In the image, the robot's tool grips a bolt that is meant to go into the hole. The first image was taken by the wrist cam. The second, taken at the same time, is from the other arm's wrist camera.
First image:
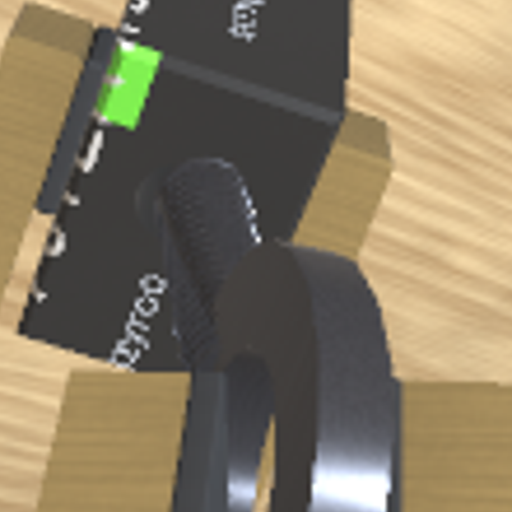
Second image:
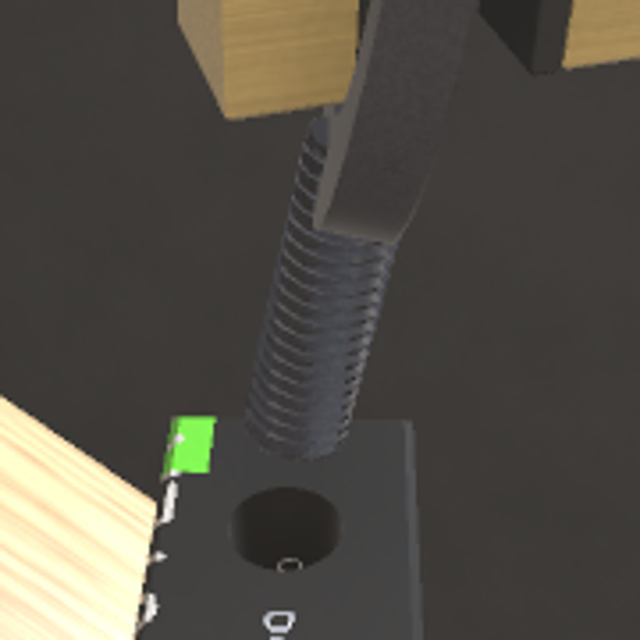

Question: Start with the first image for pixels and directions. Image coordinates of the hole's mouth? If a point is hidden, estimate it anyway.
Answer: [184, 206]
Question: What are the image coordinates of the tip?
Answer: [201, 195]
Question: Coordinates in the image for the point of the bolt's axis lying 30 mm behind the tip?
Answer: [253, 440]
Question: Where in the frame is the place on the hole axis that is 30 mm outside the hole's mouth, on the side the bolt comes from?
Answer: [134, 446]
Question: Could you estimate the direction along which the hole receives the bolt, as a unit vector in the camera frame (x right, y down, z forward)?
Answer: [0.03, -0.43, 0.90]
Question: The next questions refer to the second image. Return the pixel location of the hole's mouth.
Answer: [285, 527]
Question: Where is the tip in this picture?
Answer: [293, 430]
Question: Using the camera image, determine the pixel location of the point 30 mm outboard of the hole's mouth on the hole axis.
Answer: [274, 178]
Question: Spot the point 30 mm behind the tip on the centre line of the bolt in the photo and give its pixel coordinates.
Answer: [384, 56]
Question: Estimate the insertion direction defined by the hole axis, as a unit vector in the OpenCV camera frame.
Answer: [0.00, 0.79, 0.62]
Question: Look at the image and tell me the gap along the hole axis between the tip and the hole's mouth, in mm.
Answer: 5 mm
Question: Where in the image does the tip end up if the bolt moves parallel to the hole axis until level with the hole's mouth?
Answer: [294, 480]
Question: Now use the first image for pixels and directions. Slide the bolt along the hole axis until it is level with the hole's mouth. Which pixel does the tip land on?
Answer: [208, 161]
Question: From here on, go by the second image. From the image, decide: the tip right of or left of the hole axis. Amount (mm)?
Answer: right, 1 mm
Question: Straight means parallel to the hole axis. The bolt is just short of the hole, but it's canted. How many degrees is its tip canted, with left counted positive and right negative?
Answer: +12°
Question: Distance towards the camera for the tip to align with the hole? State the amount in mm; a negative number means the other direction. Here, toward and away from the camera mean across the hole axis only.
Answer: 5
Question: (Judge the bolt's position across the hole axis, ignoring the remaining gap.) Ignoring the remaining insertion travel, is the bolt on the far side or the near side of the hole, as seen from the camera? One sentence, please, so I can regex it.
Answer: It is on the far side.
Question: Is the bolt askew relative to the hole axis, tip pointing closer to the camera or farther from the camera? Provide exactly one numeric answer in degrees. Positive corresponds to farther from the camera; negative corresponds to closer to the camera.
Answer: -4
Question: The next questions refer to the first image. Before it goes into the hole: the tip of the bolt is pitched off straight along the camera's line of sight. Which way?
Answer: Away from the lens
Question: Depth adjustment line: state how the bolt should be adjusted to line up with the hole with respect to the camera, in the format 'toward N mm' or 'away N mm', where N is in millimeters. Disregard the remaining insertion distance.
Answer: away 5 mm
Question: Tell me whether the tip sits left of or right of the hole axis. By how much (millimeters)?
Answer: right, 1 mm
